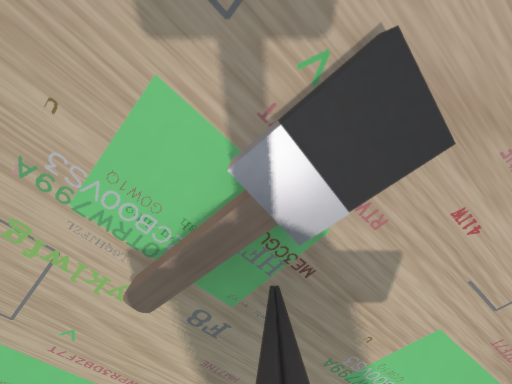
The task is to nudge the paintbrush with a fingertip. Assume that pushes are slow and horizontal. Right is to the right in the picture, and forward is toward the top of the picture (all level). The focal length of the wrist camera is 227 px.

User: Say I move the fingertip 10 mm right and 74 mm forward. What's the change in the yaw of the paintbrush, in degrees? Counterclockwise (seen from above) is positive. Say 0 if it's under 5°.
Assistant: 13

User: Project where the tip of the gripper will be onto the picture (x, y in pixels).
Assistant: (303, 160)

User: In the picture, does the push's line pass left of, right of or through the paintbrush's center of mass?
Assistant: Right of it

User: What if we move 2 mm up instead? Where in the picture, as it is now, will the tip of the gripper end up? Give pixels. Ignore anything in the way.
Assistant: (274, 293)
